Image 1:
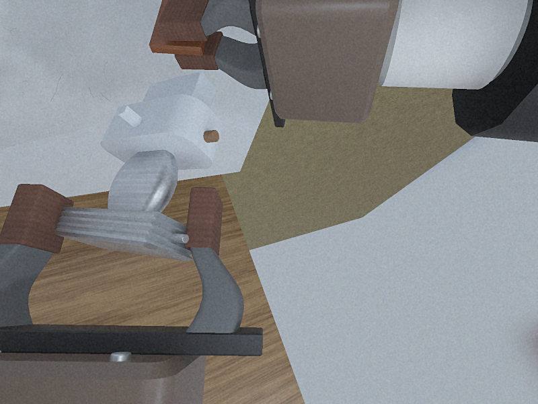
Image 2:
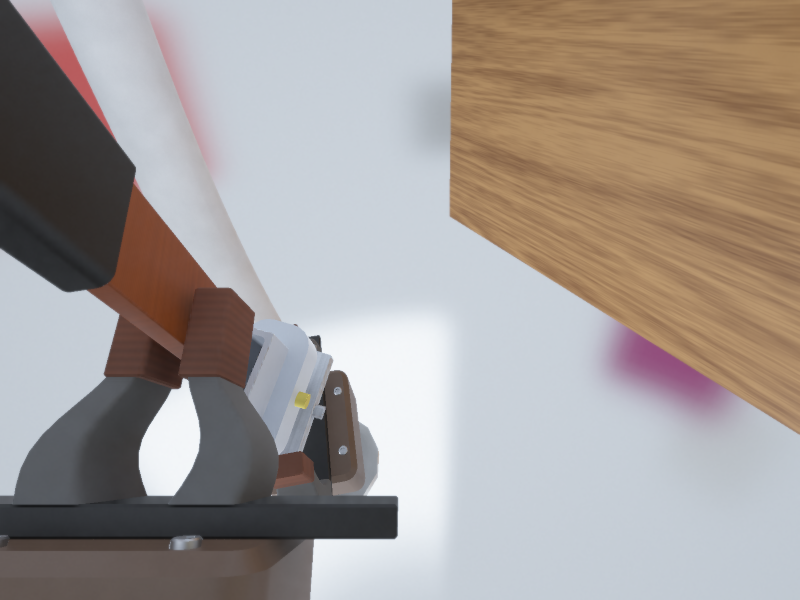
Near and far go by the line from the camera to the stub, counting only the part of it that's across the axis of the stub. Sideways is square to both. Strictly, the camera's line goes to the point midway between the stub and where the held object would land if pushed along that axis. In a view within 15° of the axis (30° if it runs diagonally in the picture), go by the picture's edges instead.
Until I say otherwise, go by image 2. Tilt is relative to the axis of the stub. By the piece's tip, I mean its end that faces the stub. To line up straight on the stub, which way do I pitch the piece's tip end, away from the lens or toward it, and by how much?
Away from the lens, 6.1°
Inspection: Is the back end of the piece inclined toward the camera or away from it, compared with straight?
The back end is inclined 6.1° away from the camera.
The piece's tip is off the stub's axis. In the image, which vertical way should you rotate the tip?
Up
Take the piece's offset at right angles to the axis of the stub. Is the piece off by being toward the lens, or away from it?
Toward the lens, 5.8 mm.
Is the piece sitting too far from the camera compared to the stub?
No
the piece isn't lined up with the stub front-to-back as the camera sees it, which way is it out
forward, toward the camera
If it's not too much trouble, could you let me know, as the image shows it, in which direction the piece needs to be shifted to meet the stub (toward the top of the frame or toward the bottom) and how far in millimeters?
Toward the top of the frame, 3.5 mm
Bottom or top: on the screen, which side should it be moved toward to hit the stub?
top
